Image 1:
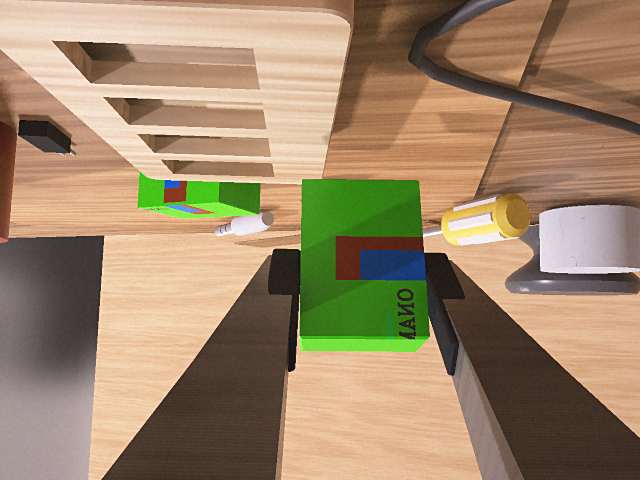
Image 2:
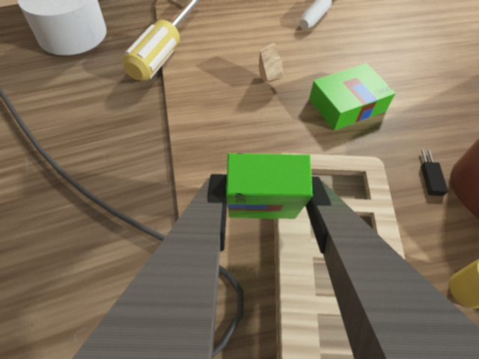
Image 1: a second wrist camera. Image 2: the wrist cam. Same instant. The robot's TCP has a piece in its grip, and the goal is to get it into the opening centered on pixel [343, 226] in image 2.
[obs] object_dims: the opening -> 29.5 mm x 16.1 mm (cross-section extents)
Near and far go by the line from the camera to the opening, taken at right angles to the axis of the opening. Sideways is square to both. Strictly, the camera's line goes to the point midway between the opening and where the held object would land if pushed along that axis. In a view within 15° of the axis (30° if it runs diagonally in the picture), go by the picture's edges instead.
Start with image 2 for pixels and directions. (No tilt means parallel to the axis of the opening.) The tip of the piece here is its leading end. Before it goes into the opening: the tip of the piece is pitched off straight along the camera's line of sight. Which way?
Away from the lens
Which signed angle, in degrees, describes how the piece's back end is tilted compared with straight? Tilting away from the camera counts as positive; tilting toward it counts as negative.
-14°
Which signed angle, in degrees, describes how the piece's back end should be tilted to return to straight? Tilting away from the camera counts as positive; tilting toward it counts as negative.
+14°
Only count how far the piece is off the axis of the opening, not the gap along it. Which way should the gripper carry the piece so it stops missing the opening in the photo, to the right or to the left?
It should carry it to the right.
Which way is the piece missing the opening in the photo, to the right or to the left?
It's missing it to the left.
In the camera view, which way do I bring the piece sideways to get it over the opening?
To the right
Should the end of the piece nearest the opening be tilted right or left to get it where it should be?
right
